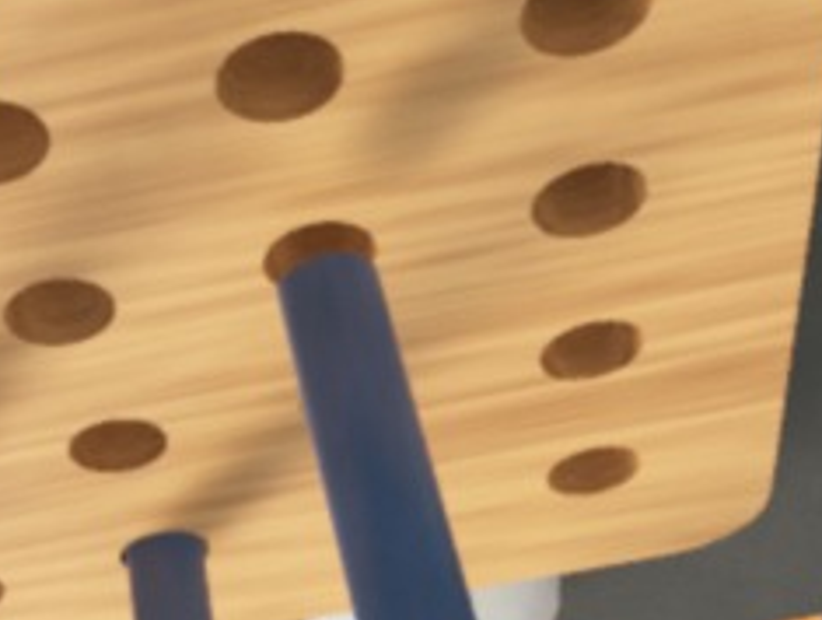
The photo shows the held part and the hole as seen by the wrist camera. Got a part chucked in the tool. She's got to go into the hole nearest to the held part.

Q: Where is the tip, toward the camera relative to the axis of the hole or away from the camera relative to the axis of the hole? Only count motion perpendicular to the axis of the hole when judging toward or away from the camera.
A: Toward
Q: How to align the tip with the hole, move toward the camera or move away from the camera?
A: Away
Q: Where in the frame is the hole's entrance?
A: [319, 258]
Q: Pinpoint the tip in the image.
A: [327, 285]
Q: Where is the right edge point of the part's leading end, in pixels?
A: [379, 273]
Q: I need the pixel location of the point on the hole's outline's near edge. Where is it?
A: [312, 223]
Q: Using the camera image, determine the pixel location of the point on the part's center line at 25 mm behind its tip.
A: [405, 580]
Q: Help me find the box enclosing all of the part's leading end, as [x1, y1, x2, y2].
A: [276, 252, 379, 317]
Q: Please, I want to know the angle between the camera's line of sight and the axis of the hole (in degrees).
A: 53 deg
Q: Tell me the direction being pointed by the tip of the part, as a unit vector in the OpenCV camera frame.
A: [-0.14, -0.80, 0.58]
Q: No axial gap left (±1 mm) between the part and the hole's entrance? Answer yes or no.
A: No
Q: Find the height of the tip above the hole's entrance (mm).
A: 5.5 mm
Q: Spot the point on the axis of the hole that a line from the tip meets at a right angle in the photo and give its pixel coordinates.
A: [331, 314]
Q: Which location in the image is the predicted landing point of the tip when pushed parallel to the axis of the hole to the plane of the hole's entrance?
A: [316, 229]
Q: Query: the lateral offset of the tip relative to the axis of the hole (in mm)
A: 3.7 mm
